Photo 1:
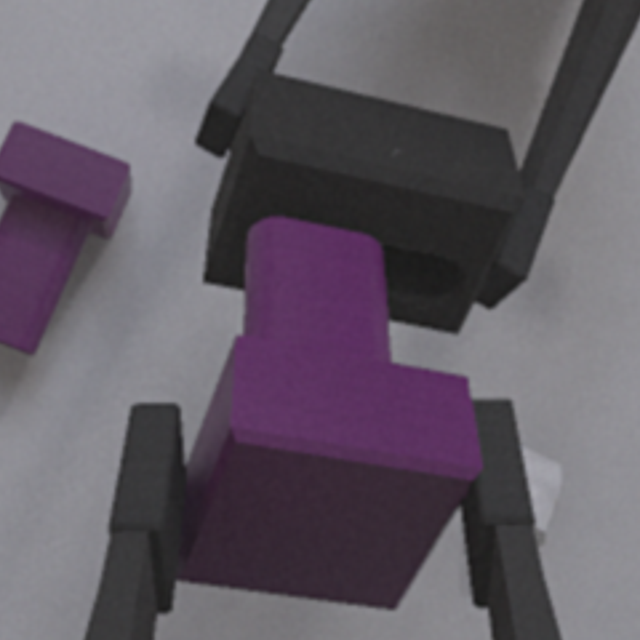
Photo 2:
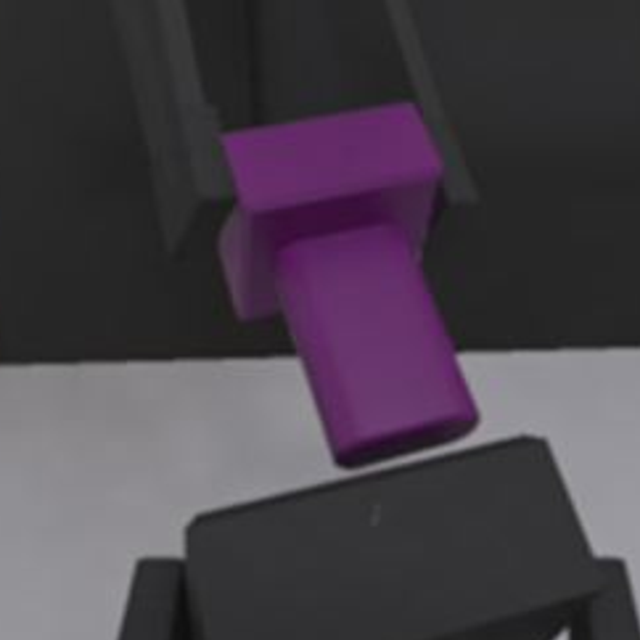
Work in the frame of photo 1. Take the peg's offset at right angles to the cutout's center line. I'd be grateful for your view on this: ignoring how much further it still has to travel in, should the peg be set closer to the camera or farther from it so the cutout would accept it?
farther

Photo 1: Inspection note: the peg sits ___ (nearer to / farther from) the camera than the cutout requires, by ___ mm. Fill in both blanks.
Nearer to, 12 mm

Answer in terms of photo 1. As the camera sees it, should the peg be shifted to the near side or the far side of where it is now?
the far side

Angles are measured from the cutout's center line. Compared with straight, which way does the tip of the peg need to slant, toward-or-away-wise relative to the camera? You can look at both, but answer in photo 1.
Away from the camera

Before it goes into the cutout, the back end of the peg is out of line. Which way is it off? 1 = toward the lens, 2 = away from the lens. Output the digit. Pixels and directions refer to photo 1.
2

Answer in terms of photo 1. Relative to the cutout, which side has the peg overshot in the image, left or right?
Left

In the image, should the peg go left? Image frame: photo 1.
No

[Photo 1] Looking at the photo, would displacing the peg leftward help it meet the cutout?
No

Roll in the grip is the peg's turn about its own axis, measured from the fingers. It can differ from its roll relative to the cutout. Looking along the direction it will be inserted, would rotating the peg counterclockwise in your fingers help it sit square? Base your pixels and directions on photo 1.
Yes

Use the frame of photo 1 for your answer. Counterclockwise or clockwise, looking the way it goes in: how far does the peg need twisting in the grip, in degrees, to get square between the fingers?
counterclockwise, 17 degrees

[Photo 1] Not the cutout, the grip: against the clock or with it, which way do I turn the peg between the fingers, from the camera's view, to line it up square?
against
